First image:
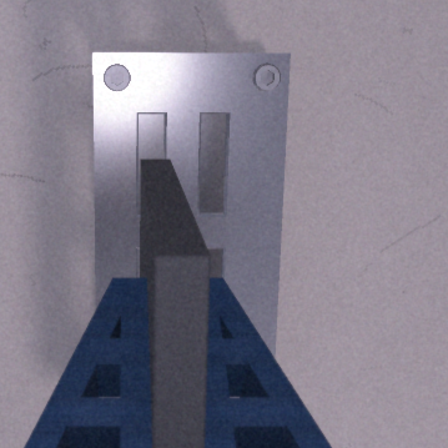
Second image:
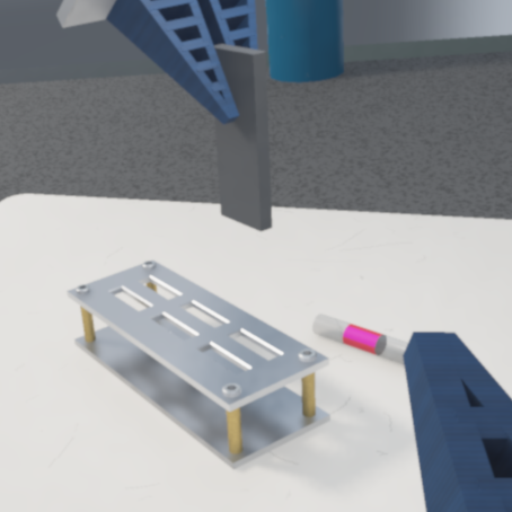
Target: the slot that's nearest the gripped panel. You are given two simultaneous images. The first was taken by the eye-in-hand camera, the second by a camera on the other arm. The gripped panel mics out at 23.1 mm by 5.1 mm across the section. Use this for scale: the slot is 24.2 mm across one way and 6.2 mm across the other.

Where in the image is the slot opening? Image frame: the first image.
(151, 165)
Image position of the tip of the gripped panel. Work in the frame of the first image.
(154, 224)
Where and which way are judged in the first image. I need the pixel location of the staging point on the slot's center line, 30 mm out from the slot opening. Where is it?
(158, 186)
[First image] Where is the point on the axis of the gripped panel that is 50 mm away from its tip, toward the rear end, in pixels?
(172, 328)
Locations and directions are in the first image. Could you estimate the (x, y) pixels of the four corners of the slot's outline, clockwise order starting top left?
(138, 114), (164, 114), (163, 215), (138, 215)
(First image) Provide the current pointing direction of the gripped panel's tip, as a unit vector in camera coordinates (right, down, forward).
[0.00, -0.25, 0.97]
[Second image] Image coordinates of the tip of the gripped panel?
(246, 221)
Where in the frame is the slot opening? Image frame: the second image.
(254, 344)
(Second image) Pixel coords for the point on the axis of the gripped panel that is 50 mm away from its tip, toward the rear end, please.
(238, 83)
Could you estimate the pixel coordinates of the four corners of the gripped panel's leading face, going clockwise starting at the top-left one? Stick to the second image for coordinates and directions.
(220, 215), (232, 211), (272, 228), (260, 232)
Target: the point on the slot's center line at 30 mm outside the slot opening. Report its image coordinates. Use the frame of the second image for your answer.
(250, 272)
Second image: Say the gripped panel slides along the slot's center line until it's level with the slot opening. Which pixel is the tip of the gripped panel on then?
(252, 338)
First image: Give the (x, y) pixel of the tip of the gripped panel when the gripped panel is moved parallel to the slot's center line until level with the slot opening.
(143, 180)
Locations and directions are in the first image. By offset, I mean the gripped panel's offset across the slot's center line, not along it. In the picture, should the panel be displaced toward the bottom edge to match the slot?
No
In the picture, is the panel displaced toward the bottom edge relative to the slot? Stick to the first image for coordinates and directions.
Yes
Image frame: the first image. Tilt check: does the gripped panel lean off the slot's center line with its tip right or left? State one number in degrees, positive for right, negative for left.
1
